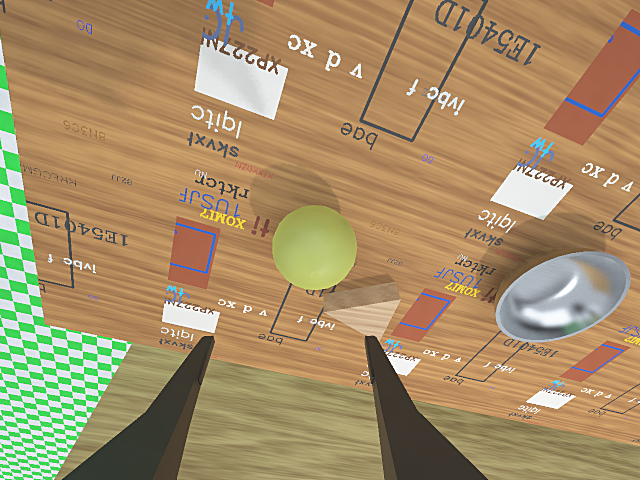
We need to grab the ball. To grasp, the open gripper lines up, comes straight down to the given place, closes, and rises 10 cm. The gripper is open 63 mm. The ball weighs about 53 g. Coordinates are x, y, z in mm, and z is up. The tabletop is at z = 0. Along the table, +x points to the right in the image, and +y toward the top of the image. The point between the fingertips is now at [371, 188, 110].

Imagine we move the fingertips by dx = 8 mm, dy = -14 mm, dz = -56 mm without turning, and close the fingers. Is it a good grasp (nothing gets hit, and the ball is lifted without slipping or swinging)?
No.

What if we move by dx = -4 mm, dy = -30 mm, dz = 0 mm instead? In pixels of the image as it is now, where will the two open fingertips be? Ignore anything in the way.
[216, 380] and [350, 380]

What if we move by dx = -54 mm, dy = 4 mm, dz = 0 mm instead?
[79, 333] and [233, 333]

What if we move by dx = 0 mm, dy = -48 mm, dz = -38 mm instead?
[245, 339] and [350, 339]

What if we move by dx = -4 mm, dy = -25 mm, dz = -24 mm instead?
[227, 332] and [347, 332]
